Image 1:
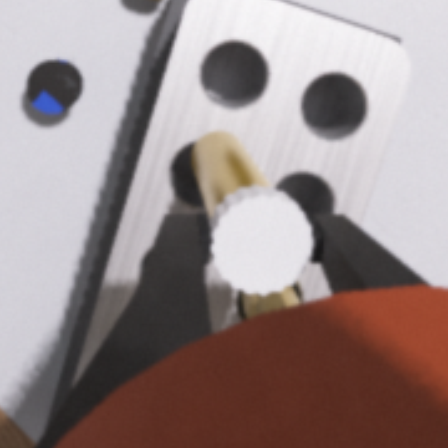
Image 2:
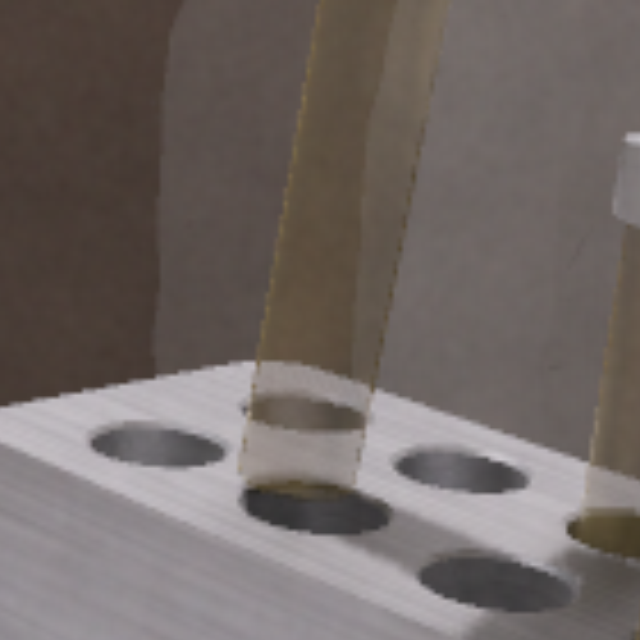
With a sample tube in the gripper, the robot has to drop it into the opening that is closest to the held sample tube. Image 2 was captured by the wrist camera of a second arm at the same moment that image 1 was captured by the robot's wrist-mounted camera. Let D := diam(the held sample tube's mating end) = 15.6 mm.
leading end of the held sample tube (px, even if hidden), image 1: (218, 157)
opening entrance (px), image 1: (203, 175)
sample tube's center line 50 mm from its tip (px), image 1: (238, 197)
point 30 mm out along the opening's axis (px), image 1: (206, 192)
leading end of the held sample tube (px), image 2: (295, 484)
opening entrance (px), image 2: (316, 507)
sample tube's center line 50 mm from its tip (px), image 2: (365, 104)
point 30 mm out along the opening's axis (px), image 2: (340, 280)
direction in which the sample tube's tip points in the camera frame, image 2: [-0.17, 0.91, 0.37]
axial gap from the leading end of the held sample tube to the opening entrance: 0.7 mm
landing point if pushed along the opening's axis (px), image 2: (294, 489)
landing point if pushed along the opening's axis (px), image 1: (218, 156)
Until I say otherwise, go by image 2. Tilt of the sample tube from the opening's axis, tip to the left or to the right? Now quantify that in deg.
left, 4°
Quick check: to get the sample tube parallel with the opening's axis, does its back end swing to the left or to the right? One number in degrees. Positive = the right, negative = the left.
-4
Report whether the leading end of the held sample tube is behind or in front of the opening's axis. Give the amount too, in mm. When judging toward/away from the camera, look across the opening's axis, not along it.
behind, 6.1 mm
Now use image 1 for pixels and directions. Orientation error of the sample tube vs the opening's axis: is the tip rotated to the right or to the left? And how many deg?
left, 3°
